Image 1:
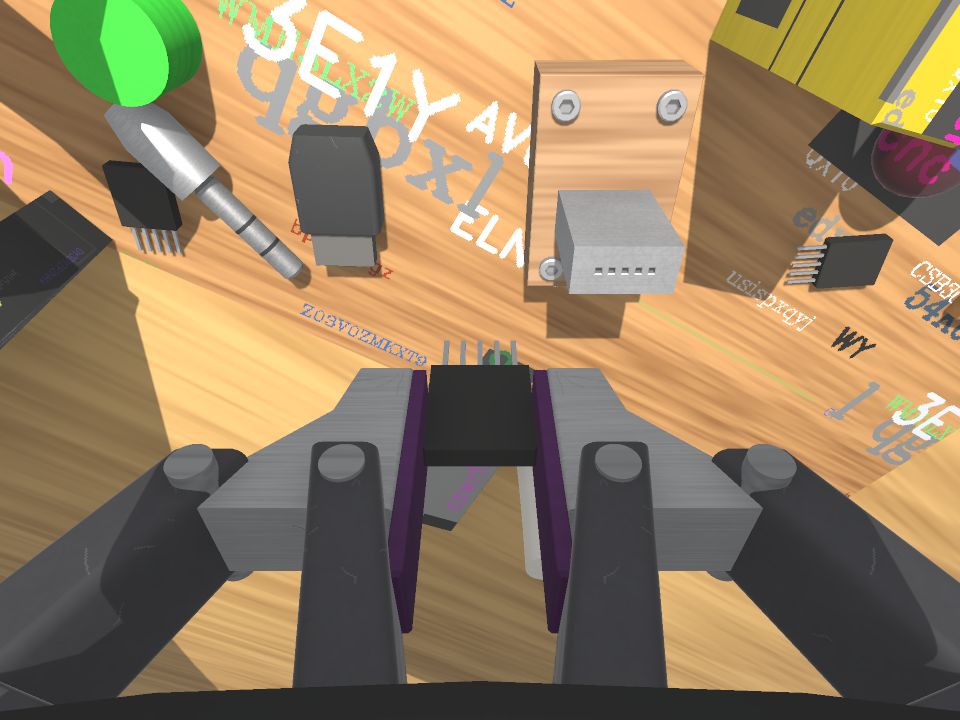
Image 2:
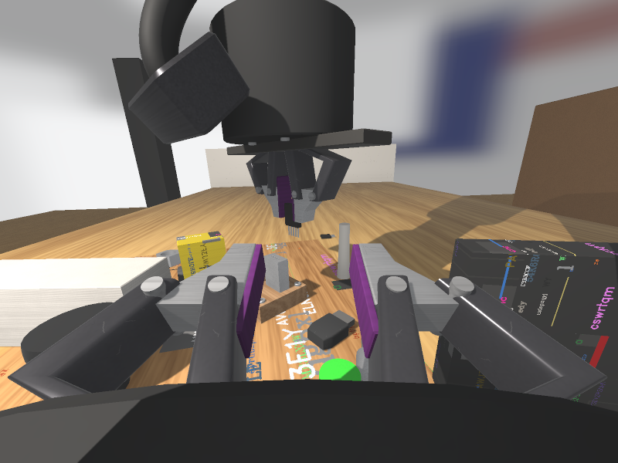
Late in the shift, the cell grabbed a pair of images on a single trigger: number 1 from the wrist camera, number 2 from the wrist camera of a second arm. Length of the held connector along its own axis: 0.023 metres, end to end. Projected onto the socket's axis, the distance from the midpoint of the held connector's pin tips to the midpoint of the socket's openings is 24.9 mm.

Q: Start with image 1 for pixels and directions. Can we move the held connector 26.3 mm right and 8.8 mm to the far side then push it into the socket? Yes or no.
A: Yes. It's already straight, so go ahead.
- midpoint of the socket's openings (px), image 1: (625, 271)
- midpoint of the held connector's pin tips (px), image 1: (479, 342)
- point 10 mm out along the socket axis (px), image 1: (637, 299)
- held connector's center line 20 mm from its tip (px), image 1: (479, 438)
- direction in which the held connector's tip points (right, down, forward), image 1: [0.00, -0.63, 0.78]
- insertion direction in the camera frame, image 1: [0.00, -0.63, 0.78]
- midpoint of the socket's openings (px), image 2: (275, 257)
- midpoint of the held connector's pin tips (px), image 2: (293, 236)
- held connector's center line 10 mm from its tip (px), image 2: (293, 222)
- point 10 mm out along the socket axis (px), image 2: (274, 246)
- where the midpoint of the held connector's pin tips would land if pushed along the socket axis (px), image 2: (295, 267)
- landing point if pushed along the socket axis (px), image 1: (479, 263)
